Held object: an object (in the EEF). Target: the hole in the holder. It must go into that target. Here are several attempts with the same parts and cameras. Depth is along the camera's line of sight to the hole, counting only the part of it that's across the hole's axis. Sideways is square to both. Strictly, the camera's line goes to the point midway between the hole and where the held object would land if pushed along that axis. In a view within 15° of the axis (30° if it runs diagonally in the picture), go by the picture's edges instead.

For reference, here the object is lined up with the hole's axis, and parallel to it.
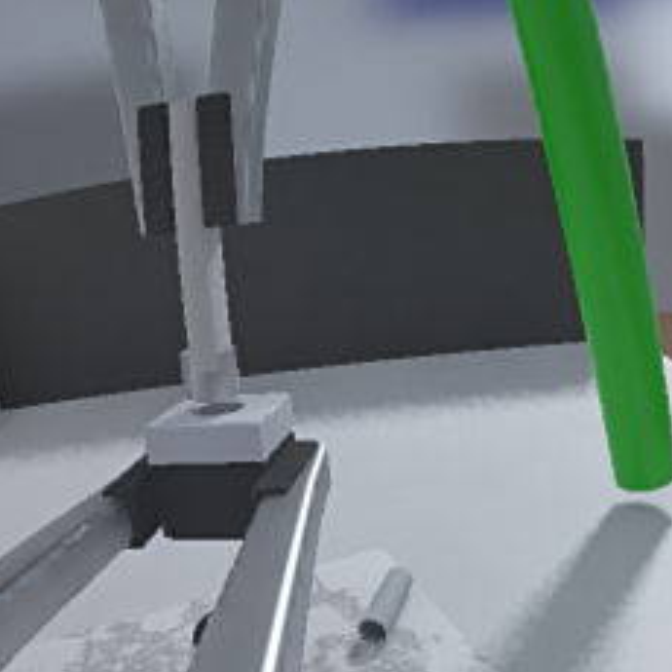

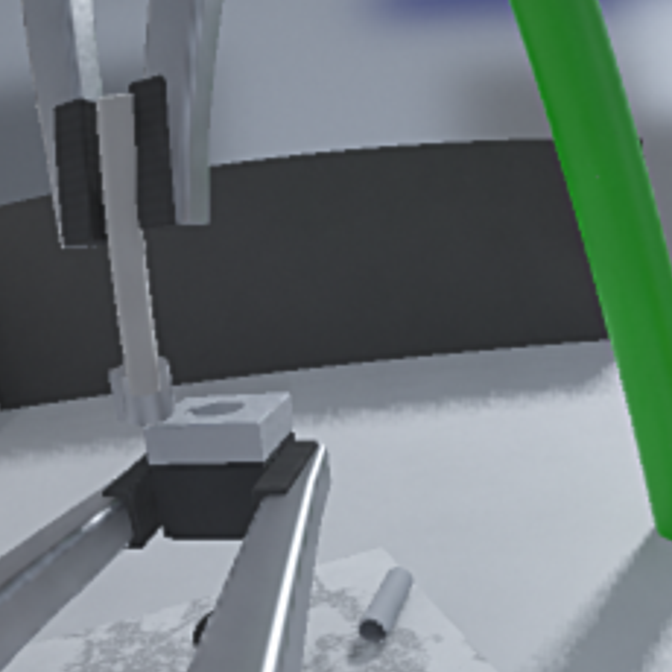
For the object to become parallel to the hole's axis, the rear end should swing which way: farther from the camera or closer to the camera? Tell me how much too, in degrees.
farther, 12 degrees

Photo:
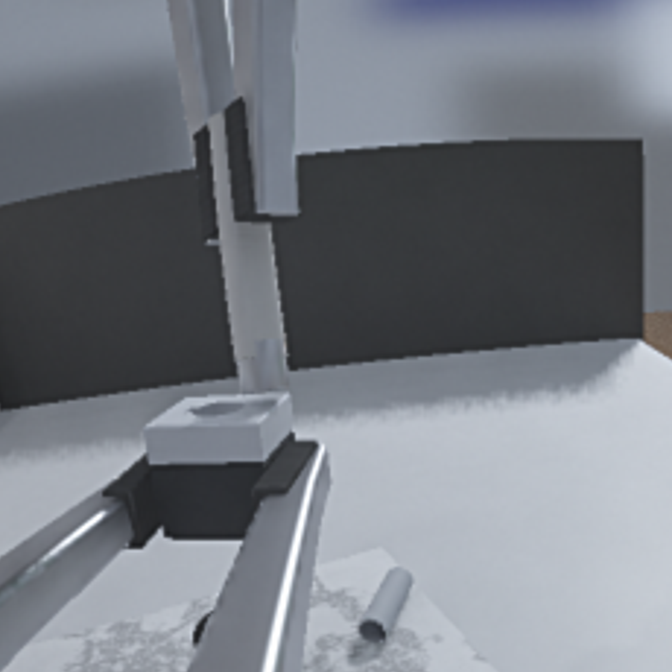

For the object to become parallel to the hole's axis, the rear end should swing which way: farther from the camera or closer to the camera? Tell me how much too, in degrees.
closer, 16 degrees

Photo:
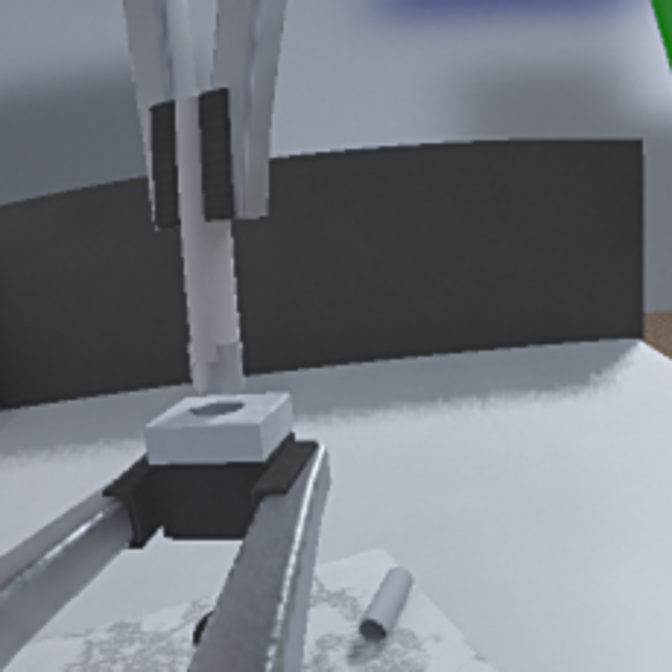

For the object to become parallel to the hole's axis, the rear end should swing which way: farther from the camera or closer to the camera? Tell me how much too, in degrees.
closer, 2 degrees

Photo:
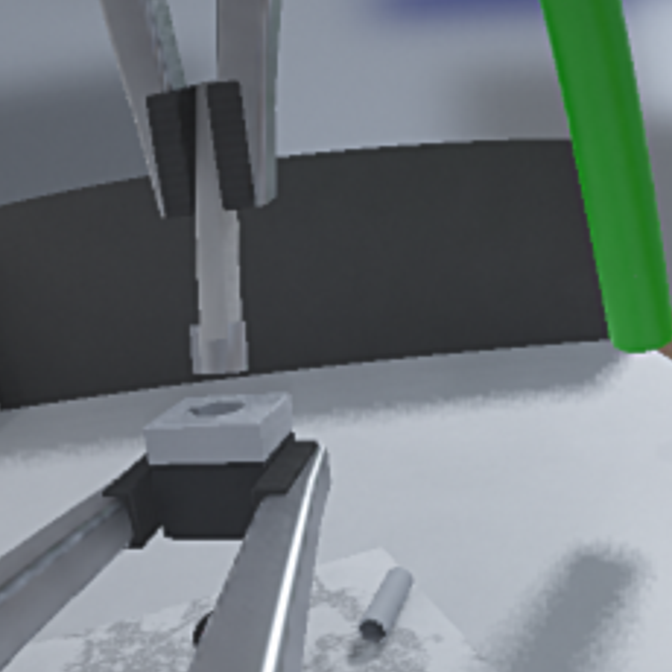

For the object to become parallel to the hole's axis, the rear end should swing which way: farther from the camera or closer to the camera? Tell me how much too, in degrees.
closer, 9 degrees

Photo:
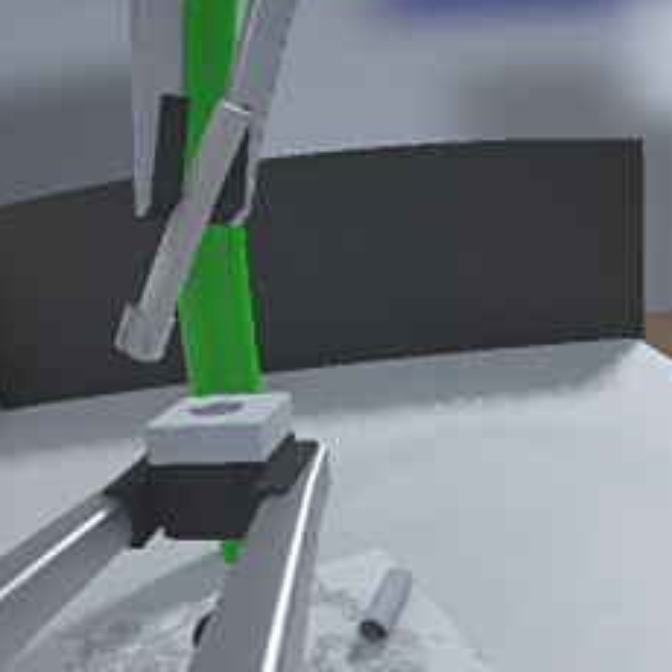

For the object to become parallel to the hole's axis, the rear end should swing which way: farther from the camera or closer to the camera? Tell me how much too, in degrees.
farther, 16 degrees

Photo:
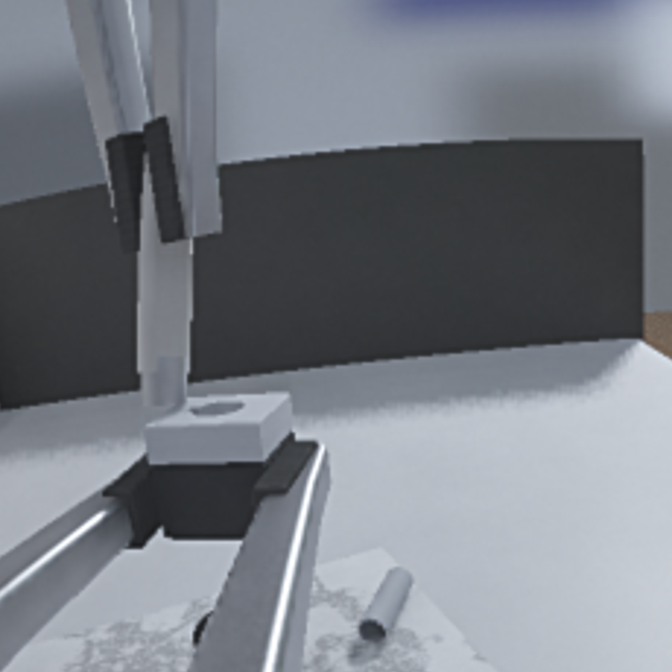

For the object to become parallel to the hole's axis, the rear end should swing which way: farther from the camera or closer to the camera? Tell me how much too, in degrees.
closer, 11 degrees

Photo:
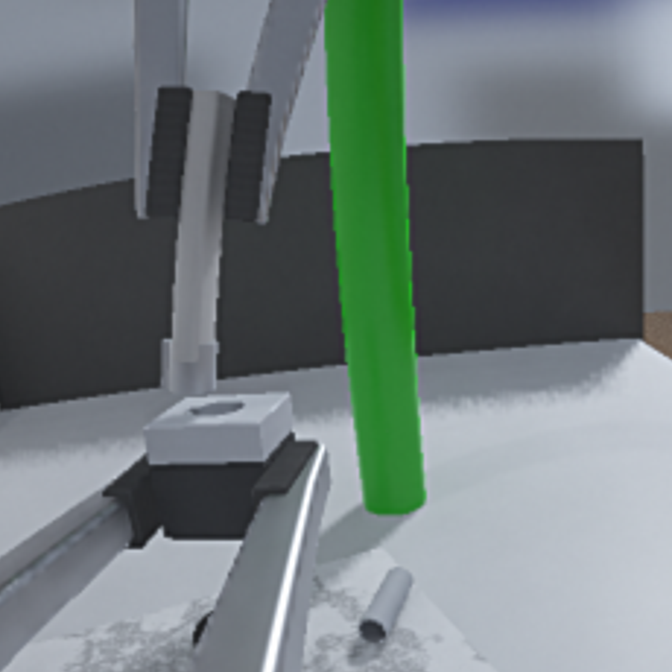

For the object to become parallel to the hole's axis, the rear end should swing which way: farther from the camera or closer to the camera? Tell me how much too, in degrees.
0 degrees
